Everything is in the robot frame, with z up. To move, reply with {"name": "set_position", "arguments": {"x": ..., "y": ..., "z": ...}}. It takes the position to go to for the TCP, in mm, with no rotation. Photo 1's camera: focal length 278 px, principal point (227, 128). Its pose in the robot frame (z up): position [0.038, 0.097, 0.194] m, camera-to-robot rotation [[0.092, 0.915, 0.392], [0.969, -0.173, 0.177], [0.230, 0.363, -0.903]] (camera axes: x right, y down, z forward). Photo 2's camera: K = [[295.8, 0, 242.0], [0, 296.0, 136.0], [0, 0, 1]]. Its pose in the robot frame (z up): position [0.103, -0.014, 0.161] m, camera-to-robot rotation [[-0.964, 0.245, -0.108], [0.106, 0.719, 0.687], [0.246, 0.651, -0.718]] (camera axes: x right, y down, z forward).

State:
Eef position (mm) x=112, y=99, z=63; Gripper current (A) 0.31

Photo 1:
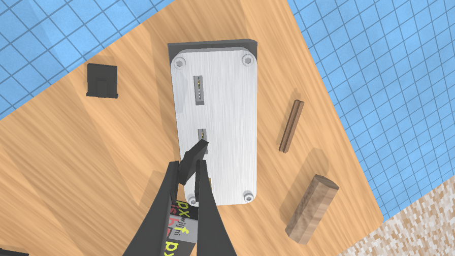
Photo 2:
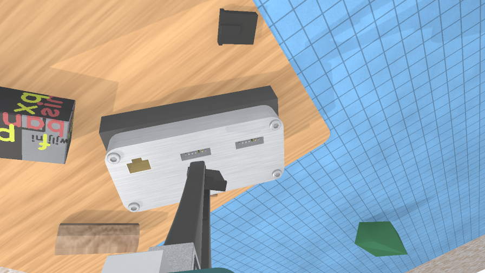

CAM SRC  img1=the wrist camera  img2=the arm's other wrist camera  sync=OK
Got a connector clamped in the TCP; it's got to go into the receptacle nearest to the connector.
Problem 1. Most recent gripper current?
0.31 A

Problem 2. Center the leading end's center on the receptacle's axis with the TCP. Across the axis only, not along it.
{"name": "set_position", "arguments": {"x": 114, "y": 99, "z": 63}}
